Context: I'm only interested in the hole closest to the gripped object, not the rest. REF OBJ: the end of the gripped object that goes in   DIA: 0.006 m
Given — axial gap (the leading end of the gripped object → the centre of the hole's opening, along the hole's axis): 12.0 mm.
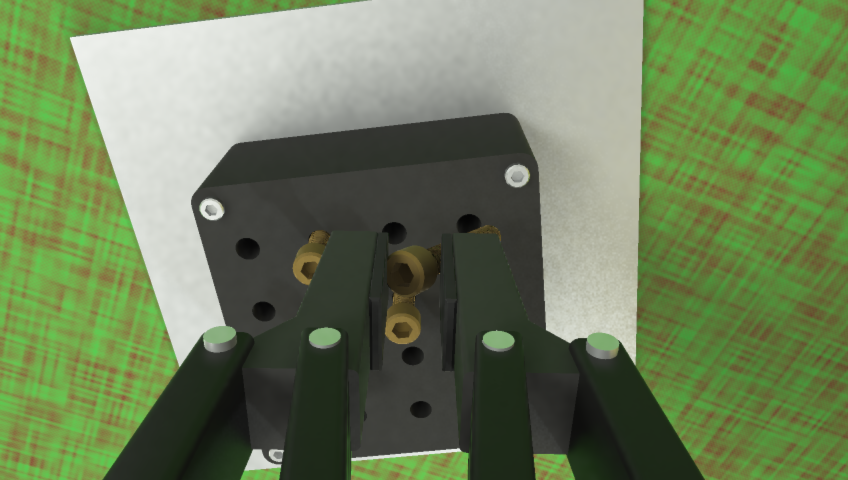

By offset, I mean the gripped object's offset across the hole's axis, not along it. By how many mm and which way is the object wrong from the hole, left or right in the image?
4.8 mm right

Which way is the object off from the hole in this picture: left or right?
right

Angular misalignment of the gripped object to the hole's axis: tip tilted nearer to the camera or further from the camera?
further

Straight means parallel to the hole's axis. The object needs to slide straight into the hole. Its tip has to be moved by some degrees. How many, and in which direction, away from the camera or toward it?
19 degrees, toward the camera.

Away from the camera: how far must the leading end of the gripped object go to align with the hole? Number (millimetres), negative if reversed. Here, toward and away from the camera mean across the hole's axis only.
+1.6

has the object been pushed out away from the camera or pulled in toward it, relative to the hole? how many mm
pulled in toward the camera, 1.6 mm

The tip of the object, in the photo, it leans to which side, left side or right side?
right

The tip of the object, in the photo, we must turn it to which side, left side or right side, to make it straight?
left

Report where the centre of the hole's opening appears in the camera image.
[468, 225]

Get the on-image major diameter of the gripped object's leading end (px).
24

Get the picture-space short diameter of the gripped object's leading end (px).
21

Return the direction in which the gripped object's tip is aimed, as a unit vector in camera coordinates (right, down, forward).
[0.51, -0.19, 0.84]

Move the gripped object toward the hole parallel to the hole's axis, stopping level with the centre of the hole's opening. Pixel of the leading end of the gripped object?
[486, 216]
